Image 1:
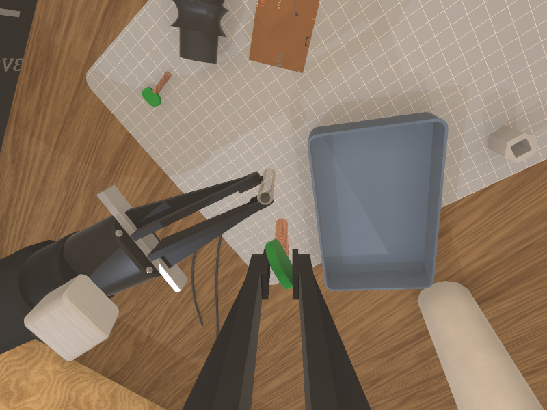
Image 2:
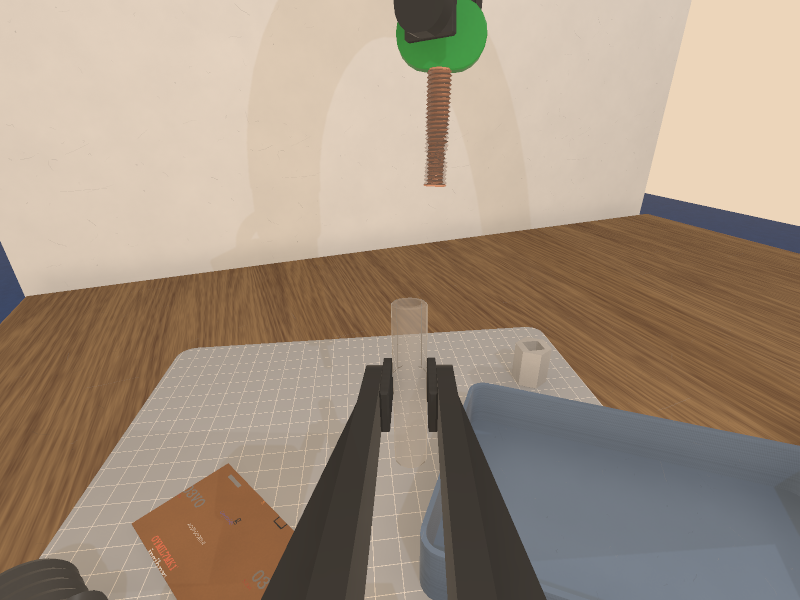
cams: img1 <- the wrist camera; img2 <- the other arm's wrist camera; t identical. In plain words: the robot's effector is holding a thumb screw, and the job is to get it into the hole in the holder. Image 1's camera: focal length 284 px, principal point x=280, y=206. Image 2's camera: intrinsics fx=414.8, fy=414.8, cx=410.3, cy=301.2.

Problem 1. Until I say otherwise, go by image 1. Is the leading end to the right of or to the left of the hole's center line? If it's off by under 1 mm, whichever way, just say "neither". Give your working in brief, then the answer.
Leading end at x=281, y=223, hole at x=265, y=197
Gap along the axis ≈ 28.3 mm
Pushed straight in, it lands at x=282, y=201
Its miss has a component of 17.6 px to the right
Scale that way ≈ 1.72 px/mm
Offset = 17.6 / 1.72 = 10.2 mm
So: right
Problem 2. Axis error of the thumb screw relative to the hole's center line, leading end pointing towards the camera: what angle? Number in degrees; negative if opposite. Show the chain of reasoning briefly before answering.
If it were straight, the thumb screw would be seen about 26° from end-on
It's seen about 29° from end-on
Its tail end leans 29 - 26 = 3° further from the camera, so its leading end points nearer to the camera
So: 3
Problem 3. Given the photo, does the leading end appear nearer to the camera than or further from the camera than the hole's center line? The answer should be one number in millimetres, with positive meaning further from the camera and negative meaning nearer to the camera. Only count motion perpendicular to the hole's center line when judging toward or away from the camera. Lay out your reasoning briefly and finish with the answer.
Image 1: leading end at x=281, y=223, hole at x=265, y=197
Image 2: leading end at x=434, y=186, hole at x=409, y=302
Let g be the gap along the axis, d the offset away from image 1's camera, and s the offset to the right in image 1
s ≈ 10.2 mm
In image 1 it looks 10.8 mm out along the axis: 0.37 g + 0.93 d - 0.08 s = 10.8
In image 2 it looks 29.3 mm out along the axis: 0.95 g - 0.18 d + 0.25 s = 29.3
Solving: g = 28.4 mm, d = 1.2 mm
So: 1.2
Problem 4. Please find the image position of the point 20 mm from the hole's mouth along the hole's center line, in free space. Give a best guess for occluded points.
x=262, y=211
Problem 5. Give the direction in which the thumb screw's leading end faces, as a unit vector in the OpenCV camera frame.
[0.01, -0.42, 0.91]
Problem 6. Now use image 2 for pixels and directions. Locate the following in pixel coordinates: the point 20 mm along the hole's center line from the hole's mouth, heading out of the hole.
x=408, y=223
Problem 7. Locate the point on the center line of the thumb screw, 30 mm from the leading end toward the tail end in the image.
x=440, y=50
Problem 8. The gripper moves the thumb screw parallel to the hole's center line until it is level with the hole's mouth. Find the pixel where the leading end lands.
x=434, y=293
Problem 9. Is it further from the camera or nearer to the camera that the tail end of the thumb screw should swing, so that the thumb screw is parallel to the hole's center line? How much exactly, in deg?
0 deg
